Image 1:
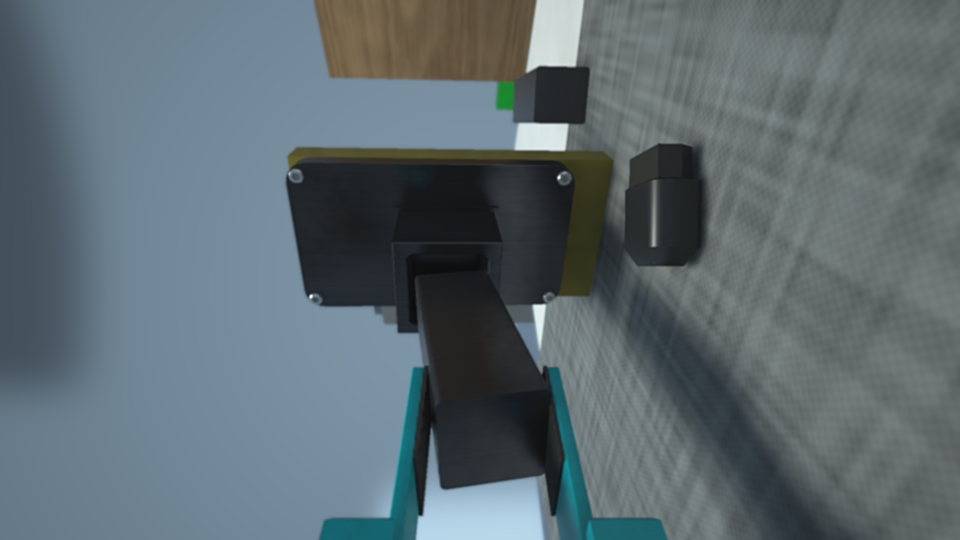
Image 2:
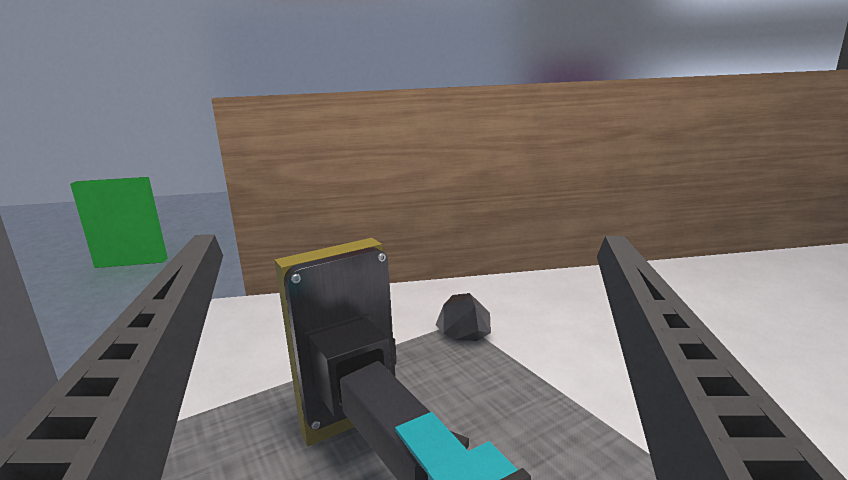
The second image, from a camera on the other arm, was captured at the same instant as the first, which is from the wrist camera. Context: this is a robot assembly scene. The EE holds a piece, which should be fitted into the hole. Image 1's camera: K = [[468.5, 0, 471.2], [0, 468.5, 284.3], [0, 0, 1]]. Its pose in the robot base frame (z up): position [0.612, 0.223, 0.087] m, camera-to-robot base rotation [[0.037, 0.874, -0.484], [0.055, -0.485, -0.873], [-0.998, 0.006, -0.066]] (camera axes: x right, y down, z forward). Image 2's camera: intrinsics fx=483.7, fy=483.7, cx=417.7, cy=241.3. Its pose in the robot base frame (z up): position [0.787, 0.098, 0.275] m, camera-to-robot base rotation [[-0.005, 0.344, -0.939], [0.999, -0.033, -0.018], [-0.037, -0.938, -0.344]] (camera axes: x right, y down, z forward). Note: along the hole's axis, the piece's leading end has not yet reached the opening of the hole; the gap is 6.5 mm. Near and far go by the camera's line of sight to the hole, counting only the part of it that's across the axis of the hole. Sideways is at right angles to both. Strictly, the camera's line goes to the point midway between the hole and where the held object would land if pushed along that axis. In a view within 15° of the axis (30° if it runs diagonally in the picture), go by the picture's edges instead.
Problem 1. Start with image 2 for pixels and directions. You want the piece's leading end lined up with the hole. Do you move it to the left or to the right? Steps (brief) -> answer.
Tip at (361, 386), hole at (361, 377)
Gap along the axis ≈ 6.5 mm
Pushed straight in, it lands at (357, 381)
Its miss has a component of 6.0 px to the left
Scale that way ≈ 1.59 px/mm
Offset = 6.0 / 1.59 = 3.8 mm
Final answer: right
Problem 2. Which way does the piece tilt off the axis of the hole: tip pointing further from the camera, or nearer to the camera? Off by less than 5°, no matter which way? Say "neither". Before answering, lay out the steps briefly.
Tip at (361, 386)
30 mm back along its center line: (387, 415)
If it were straight, that would be at (382, 412)
The difference has a component of 5.2 px further from the camera
At about 1.21 px/mm, that's 5.2 / 1.21 = 4.3 mm
Its rear end leans asin(4.3 / 30) = 8° that way, so its tip points nearer to the camera
Final answer: nearer
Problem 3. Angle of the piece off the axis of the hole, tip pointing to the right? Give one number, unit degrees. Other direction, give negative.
-2
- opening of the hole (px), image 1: (447, 290)
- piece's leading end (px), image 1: (452, 305)
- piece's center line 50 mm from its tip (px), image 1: (474, 377)
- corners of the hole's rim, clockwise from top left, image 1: (406, 255), (488, 255), (485, 323), (409, 323)
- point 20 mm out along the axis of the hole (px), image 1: (448, 317)
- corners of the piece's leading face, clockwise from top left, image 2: (339, 378), (379, 359), (381, 393), (343, 413)
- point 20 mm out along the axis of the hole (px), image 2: (375, 393)
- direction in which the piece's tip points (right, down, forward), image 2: [-0.60, -0.36, 0.72]
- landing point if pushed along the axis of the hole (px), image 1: (452, 297)
